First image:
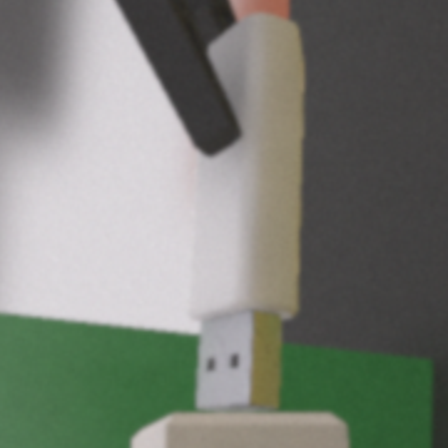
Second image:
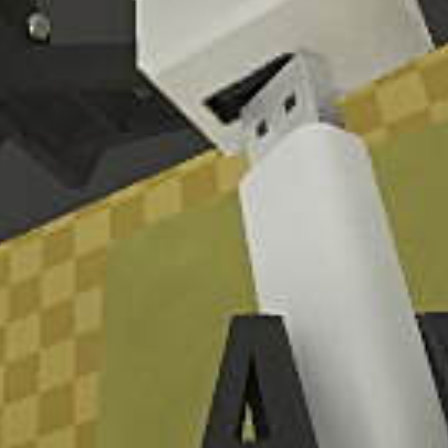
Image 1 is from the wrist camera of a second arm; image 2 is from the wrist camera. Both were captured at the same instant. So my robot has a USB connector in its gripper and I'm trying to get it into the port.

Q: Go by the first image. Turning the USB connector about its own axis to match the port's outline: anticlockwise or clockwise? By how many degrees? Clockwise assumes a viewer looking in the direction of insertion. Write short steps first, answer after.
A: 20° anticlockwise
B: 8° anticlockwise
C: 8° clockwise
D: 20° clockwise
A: Across its tip, its midline runs from (220, 407) to (250, 411)
Matched to the port, that would run from (217, 407) to (253, 411)
So it's rolled about 20° anticlockwise
Answer: D

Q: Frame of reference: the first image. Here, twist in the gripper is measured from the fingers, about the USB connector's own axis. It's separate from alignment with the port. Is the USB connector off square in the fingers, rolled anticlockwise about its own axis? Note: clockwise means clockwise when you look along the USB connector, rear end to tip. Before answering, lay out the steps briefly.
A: Across its tip, its midline runs from (220, 407) to (250, 411)
Square in the fingers, that would run from (228, 407) to (242, 411)
So it's rolled about 32° clockwise
Answer: no

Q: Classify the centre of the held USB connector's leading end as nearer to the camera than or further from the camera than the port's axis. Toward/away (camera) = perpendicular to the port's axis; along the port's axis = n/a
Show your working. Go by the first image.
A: The first image: tip at (235, 409), port at (240, 419)
The second image: tip at (282, 86), port at (256, 90)
Let g be the gap along the axis, d the offset away from the first image's camera, and s the offset to the right in the first image
s ≈ -0.5 mm
In the first image it looks 1.2 mm out along the axis: 1.0 g - 0.08 d = 1.2
In the second image it looks 3.2 mm across the axis (right is positive): 0.98 d + 0.19 s = 3.2
Solving: g = 1.5 mm, d = 3.4 mm
Answer: further

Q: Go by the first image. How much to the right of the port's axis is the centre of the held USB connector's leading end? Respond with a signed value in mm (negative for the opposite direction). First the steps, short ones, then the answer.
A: Tip at (235, 409), port at (240, 419)
Gap along the axis ≈ 1.5 mm
Pushed straight in, it lands at (236, 421)
Its miss has a component of 4.5 px to the left
Scale that way ≈ 8.22 px/mm
Offset = 4.5 / 8.22 = 0.5 mm
Answer: -0.5

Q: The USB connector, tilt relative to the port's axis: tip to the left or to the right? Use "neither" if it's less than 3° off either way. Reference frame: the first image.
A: left
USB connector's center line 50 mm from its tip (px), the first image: (251, 55)
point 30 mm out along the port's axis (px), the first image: (225, 189)
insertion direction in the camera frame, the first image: [0.01, 0.97, -0.26]
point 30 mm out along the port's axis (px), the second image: (291, 287)
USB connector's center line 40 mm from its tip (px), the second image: (353, 398)
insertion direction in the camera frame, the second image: [-0.05, -0.62, 0.79]
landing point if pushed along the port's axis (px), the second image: (281, 78)

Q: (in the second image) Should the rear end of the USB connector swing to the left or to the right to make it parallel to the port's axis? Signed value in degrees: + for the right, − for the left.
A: -1
